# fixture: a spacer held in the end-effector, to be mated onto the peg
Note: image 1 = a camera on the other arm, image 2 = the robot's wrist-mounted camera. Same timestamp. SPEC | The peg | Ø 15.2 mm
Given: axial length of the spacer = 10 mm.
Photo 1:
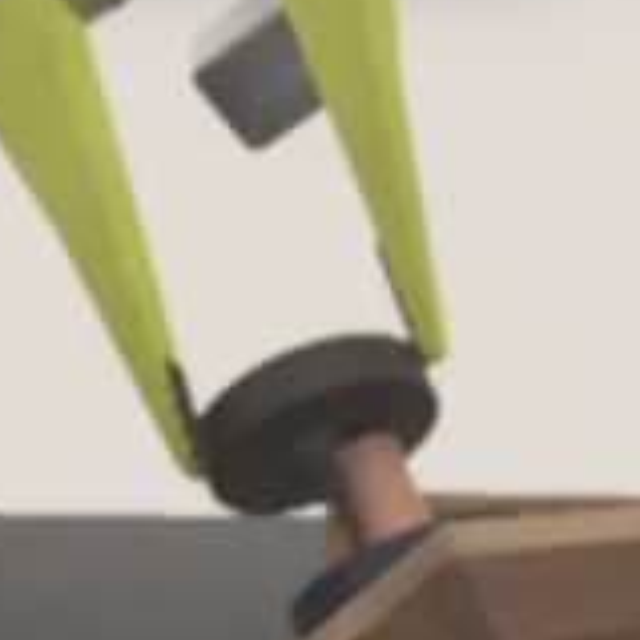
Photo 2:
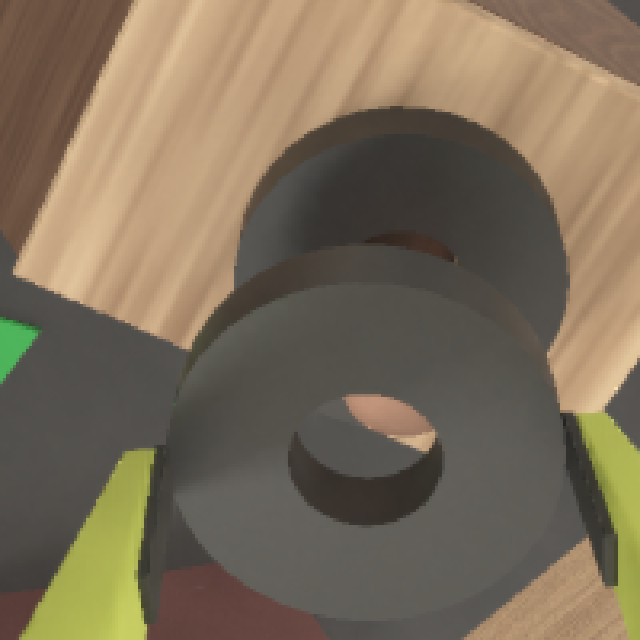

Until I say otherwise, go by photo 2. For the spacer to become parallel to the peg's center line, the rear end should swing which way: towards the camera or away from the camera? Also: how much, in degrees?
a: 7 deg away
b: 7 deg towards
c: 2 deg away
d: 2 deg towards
c

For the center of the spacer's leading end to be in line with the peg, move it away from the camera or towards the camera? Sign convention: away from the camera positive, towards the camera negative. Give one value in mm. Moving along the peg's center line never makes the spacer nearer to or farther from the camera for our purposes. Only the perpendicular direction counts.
-2.4

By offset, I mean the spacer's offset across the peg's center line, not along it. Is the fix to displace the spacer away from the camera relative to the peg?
No
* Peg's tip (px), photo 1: [358, 457]
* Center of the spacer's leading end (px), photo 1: [326, 452]
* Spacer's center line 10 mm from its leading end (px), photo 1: [307, 407]
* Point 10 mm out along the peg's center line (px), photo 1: [339, 411]
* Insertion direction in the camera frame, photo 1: [0.32, 0.88, -0.36]
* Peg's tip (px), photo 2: [404, 384]
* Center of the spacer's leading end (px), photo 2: [366, 415]
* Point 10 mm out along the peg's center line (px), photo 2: [406, 430]
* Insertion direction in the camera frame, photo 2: [0.02, -0.47, 0.88]
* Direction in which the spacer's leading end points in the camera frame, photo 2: [0.04, -0.44, 0.90]
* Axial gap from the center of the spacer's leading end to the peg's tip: 3.1 mm
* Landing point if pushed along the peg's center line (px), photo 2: [366, 402]
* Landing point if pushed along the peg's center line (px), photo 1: [332, 466]

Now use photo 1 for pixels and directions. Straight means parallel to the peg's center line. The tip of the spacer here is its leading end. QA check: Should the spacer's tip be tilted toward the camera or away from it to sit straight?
The tip should be tilted 2° away from the camera.

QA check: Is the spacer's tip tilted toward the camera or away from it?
The tip is tilted 2° toward the camera.
